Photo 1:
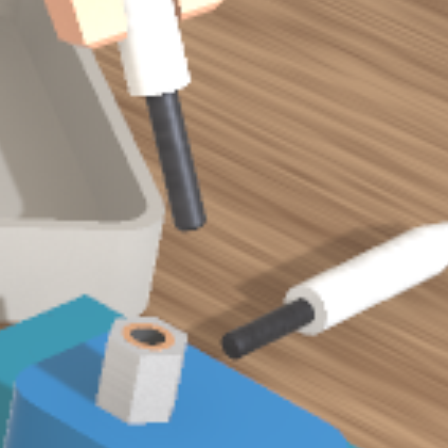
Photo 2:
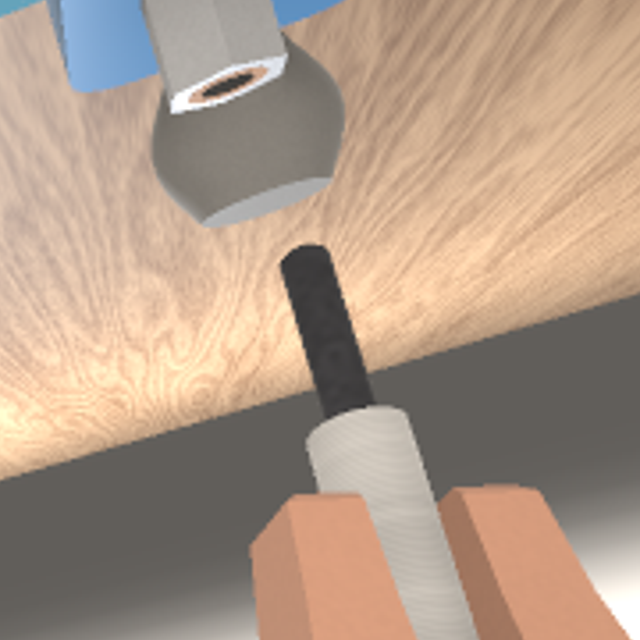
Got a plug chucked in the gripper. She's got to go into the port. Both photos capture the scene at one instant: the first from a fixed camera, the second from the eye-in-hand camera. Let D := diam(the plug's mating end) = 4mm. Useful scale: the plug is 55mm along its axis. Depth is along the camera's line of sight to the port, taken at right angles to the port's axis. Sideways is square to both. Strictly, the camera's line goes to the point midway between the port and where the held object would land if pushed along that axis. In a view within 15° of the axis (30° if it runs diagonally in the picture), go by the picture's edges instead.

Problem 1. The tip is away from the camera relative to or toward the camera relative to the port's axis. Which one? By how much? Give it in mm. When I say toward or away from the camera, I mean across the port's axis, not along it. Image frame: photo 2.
Away, 2 mm
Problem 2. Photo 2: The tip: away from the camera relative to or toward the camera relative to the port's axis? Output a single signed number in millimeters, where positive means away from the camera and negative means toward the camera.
2
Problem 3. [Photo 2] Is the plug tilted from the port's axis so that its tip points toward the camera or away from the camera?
Away
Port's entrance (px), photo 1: [148, 336]
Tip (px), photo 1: [191, 227]
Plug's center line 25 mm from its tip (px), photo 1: [147, 32]
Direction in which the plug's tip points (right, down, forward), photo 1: [0.25, 0.95, 0.18]
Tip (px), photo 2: [302, 254]
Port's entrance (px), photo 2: [227, 85]
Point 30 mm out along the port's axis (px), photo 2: [326, 419]
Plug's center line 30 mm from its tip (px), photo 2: [396, 564]
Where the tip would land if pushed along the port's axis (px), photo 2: [251, 82]
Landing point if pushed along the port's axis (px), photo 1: [170, 338]
